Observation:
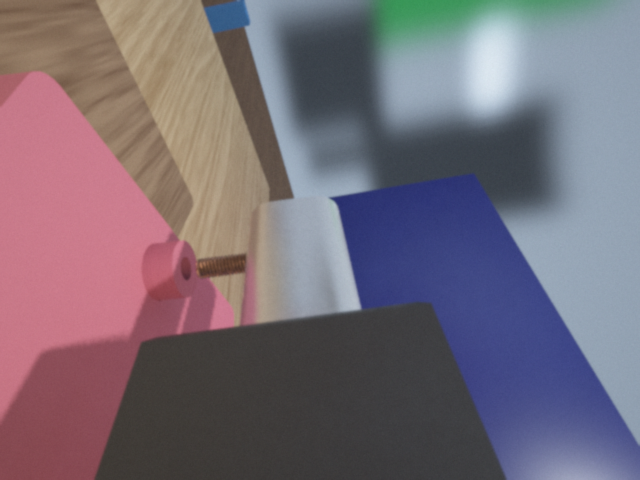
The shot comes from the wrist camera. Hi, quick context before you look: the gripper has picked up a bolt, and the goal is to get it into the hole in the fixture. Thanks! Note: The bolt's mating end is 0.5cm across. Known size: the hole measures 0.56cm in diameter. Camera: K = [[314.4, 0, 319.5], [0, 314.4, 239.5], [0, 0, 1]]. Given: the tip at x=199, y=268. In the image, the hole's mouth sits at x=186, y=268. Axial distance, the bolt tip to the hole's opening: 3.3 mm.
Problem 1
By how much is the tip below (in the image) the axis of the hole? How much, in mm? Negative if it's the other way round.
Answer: 0.4
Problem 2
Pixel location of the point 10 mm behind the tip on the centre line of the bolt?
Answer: x=241, y=263
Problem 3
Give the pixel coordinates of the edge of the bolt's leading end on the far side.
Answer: x=203, y=268
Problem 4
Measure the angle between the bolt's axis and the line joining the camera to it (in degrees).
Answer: 69.2
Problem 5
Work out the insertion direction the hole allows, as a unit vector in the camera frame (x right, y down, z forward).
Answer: [-0.99, 0.12, 0.01]
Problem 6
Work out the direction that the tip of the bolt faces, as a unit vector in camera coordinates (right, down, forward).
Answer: [-0.99, 0.13, -0.01]
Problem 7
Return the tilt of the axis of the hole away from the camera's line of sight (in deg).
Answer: 66.3
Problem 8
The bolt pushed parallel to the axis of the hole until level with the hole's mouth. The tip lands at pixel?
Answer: x=185, y=270
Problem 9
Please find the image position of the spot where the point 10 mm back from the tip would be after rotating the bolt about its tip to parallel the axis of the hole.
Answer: x=241, y=264
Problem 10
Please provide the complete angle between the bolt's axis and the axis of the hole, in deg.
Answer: 1.3
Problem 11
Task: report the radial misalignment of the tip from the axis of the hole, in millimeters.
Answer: 0.5
